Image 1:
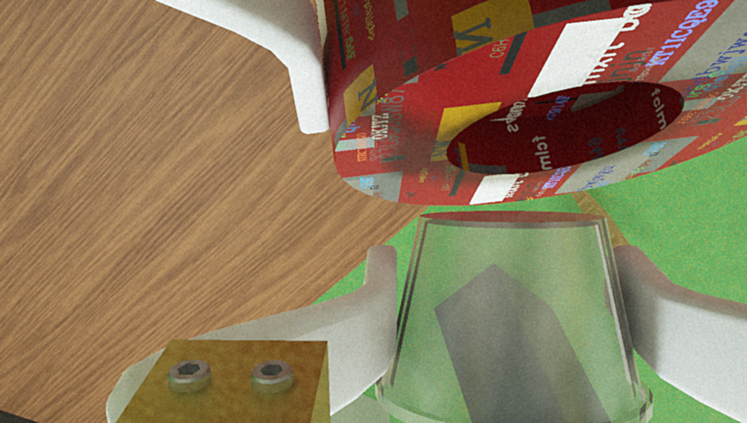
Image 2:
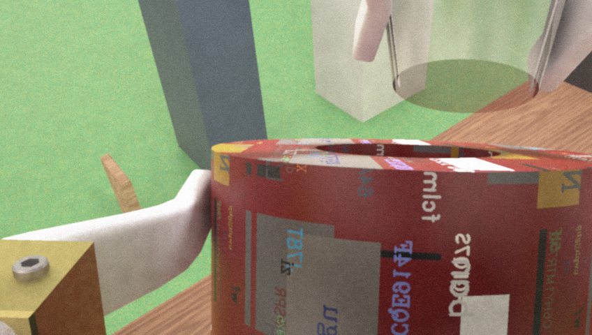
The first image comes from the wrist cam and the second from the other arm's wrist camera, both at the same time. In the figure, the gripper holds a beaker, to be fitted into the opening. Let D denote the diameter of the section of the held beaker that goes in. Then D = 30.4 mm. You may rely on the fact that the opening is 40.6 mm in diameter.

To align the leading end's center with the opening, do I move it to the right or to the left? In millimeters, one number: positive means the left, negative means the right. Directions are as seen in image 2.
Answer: 12
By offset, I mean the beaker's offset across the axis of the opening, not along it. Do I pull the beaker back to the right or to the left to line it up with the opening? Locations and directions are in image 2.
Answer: left
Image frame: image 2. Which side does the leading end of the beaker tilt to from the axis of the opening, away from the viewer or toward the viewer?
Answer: toward
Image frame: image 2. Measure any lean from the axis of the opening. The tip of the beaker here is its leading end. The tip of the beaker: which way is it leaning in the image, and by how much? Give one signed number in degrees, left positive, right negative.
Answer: 2°
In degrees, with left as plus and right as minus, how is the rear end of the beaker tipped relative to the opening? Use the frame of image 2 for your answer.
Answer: -2°
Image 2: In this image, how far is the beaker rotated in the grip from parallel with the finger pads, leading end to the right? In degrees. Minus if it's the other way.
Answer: 0
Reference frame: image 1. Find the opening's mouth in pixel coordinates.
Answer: (560, 135)
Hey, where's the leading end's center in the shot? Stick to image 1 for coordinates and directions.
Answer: (509, 215)
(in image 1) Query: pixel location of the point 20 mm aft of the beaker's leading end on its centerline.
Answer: (509, 333)
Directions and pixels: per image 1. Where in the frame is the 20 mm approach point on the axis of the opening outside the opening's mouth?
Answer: (584, 245)
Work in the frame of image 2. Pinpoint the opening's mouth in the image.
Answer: (404, 149)
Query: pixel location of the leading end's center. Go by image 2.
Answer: (462, 89)
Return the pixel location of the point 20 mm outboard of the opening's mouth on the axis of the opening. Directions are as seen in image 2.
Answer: (408, 59)
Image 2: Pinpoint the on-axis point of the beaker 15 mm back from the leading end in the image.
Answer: (467, 27)
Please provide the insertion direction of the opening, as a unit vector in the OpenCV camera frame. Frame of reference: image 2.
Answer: [-0.02, 0.99, 0.11]
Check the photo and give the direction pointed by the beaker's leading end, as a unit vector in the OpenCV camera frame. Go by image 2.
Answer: [-0.14, 0.97, -0.22]
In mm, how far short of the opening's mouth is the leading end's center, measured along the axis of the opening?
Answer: 14 mm
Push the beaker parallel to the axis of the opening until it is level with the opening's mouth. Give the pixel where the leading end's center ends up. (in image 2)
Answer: (459, 151)
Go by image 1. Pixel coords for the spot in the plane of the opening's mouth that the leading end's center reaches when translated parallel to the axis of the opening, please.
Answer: (495, 140)
